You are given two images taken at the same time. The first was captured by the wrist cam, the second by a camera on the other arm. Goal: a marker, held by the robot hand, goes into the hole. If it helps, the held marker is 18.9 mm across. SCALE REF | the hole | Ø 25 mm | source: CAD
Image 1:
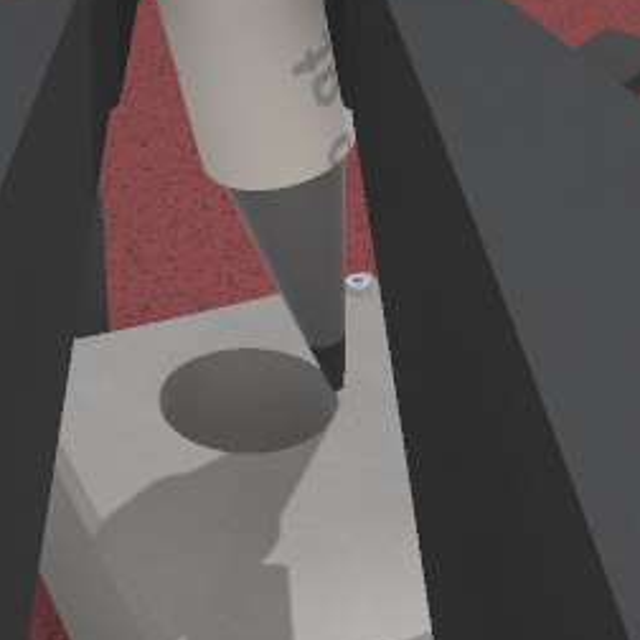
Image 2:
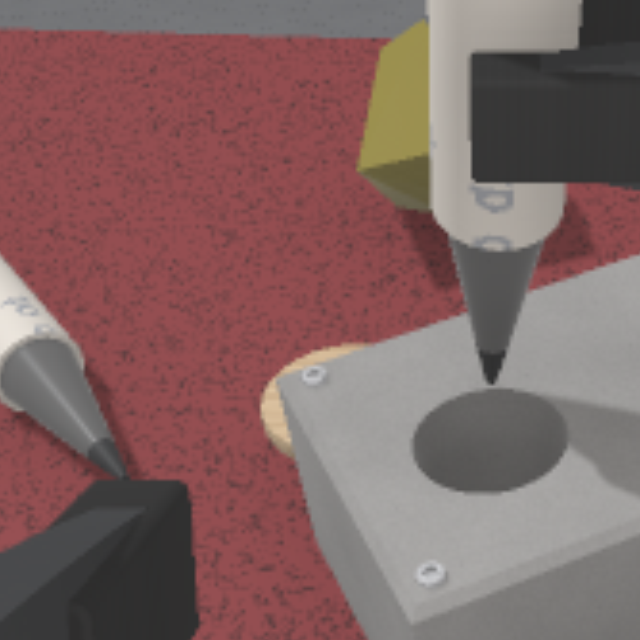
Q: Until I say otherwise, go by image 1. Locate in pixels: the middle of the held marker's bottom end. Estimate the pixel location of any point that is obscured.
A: (337, 386)
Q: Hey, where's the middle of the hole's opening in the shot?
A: (248, 397)
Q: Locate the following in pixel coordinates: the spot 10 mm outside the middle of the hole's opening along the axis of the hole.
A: (248, 340)
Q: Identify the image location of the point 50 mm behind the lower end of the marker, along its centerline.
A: (264, 86)
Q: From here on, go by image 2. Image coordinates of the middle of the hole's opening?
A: (490, 439)
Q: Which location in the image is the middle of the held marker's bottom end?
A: (491, 379)
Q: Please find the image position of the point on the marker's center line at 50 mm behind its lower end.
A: (499, 159)
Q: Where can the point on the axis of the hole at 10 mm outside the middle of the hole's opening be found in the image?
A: (483, 391)
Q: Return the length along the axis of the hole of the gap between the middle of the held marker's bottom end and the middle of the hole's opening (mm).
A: 2.1 mm
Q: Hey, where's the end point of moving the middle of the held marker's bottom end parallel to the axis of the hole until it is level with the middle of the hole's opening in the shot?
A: (492, 389)
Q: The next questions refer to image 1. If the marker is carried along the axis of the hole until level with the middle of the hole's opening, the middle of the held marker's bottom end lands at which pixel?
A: (337, 397)
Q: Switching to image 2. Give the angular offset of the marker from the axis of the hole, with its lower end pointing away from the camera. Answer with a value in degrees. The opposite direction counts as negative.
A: 13.2
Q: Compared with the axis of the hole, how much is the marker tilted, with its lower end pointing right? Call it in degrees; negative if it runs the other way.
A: -5.7
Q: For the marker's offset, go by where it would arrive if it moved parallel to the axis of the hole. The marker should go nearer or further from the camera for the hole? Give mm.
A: Nearer, 12.3 mm.
